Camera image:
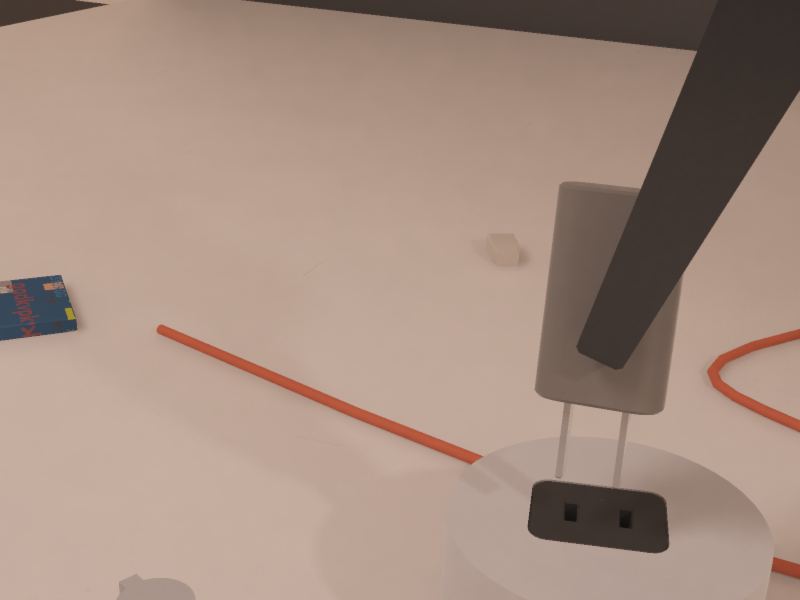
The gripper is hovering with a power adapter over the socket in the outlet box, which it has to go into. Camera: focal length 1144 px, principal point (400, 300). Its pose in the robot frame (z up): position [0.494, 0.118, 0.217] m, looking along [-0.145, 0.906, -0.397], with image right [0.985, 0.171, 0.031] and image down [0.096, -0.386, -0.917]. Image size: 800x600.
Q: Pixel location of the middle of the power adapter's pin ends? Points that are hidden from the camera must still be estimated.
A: (588, 479)
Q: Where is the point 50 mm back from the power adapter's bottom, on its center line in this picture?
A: (617, 259)
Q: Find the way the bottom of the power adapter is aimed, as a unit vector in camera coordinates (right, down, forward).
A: [-0.10, 0.98, 0.18]
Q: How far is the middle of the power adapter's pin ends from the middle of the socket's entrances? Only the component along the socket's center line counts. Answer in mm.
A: 13.9 mm
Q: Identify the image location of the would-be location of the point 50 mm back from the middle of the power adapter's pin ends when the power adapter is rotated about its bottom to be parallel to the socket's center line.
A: (611, 273)
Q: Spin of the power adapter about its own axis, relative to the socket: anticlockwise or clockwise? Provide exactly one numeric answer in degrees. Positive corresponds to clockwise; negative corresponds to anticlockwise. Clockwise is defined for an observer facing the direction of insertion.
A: +8.0
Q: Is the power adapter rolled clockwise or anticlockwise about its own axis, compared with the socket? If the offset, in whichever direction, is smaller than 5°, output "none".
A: clockwise
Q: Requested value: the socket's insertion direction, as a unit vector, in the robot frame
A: [0.00, 0.00, -1.00]
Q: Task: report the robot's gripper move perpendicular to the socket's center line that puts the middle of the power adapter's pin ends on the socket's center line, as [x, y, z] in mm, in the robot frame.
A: [3.5, 7.9, 0.0]
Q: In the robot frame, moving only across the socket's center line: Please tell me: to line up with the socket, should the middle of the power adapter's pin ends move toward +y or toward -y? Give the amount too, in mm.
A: +y, 7.9 mm
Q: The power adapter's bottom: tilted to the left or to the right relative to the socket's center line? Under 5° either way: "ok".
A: ok
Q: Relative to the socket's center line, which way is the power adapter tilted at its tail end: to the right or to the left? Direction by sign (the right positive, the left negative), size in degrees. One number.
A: +0.9
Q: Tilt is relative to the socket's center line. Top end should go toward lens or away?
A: toward
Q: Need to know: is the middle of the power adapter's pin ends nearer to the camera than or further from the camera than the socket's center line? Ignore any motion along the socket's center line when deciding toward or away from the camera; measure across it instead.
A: nearer
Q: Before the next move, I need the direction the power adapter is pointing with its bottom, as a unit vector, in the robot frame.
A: [-0.03, -0.23, -0.97]
